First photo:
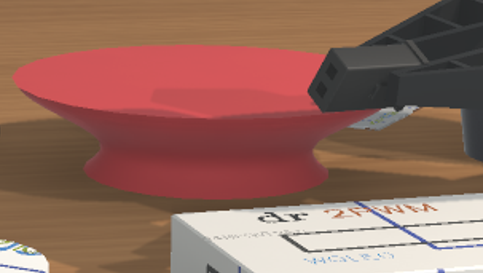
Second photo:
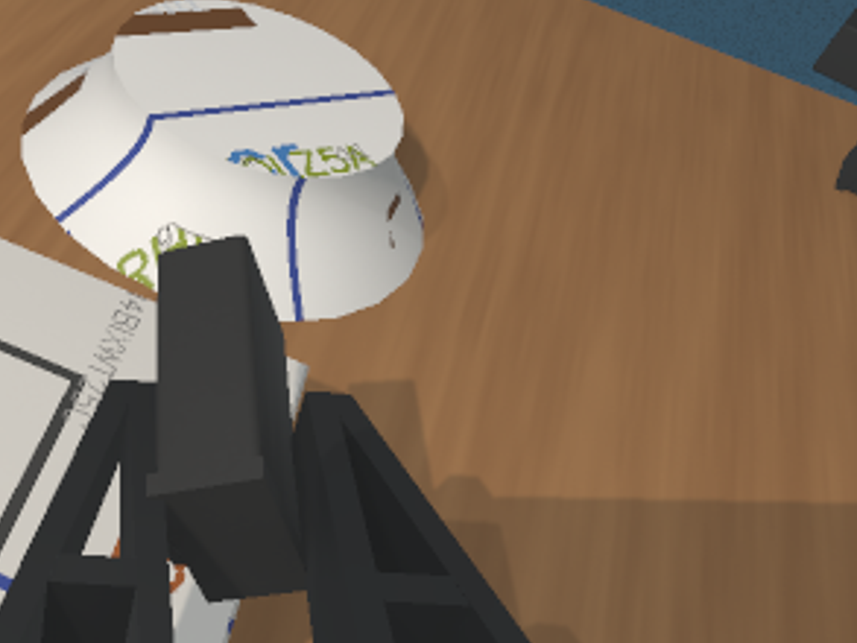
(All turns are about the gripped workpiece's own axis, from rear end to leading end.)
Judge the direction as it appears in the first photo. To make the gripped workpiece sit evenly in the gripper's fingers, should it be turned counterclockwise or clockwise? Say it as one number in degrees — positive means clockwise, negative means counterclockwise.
-25
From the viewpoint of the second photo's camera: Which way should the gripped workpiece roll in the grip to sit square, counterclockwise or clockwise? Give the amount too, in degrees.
Clockwise, 25°
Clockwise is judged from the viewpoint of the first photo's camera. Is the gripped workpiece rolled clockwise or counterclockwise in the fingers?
Clockwise
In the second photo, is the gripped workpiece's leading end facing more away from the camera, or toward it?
Away
